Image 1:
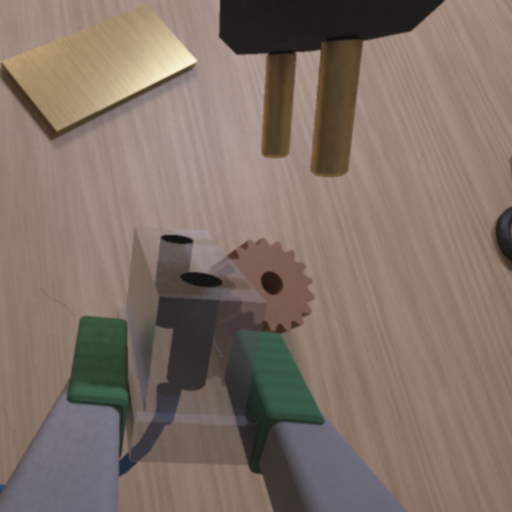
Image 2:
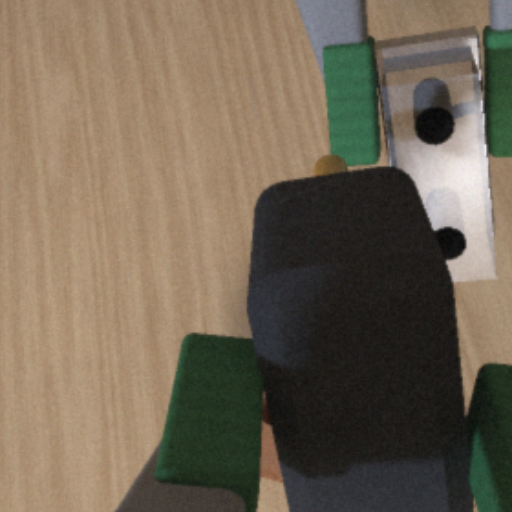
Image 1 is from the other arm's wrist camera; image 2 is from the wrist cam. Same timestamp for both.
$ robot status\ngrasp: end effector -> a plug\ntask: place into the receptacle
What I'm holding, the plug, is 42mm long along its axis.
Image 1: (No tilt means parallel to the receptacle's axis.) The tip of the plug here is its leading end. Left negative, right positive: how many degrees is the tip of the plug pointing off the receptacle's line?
7°

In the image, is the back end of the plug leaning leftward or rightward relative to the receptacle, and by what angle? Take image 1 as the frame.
Leftward, 7°

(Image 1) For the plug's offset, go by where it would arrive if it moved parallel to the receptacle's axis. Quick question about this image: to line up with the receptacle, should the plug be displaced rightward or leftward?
It should be displaced leftward.

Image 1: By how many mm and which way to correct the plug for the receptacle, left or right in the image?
13.5 mm left

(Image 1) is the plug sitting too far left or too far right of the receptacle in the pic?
too far right
